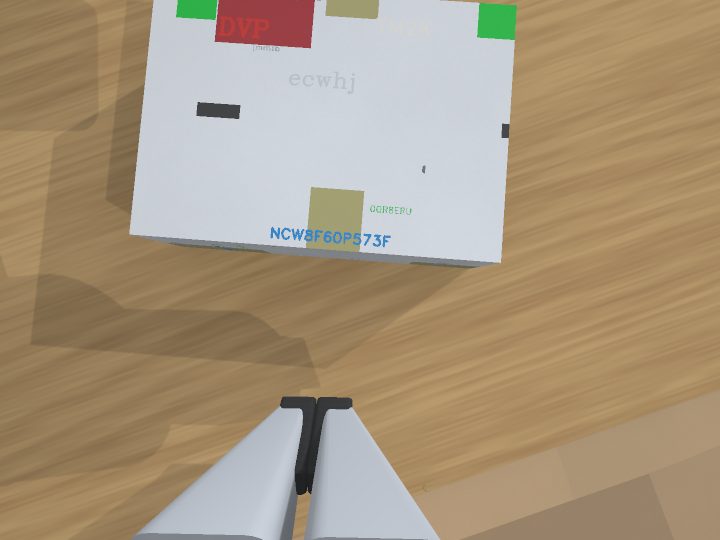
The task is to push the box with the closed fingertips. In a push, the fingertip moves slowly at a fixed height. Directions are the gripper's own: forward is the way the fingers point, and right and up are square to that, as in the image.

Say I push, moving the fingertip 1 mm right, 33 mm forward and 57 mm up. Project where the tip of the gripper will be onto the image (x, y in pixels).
(325, 171)

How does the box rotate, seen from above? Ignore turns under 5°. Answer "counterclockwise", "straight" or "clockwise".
straight

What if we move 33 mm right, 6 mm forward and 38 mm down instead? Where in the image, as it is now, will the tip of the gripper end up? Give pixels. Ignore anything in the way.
(424, 477)

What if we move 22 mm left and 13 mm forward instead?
(251, 372)

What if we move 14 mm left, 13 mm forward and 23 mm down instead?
(282, 426)
